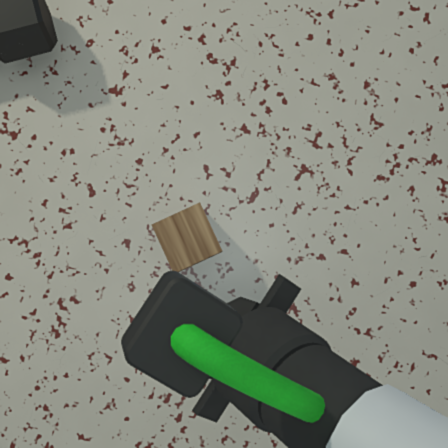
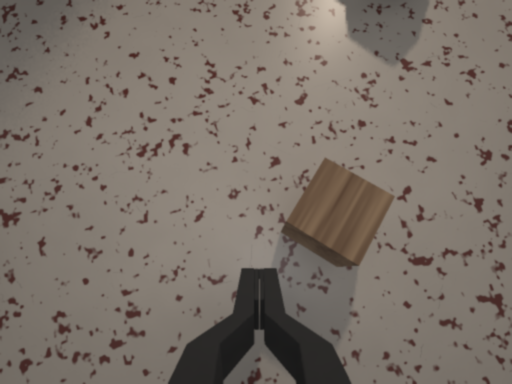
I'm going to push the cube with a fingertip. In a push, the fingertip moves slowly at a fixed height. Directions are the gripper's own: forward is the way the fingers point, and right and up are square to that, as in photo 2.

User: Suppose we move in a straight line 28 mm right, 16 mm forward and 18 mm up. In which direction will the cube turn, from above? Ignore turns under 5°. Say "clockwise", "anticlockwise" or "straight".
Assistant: straight

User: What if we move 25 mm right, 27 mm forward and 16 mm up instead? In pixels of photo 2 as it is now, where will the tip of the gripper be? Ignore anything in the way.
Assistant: (308, 220)
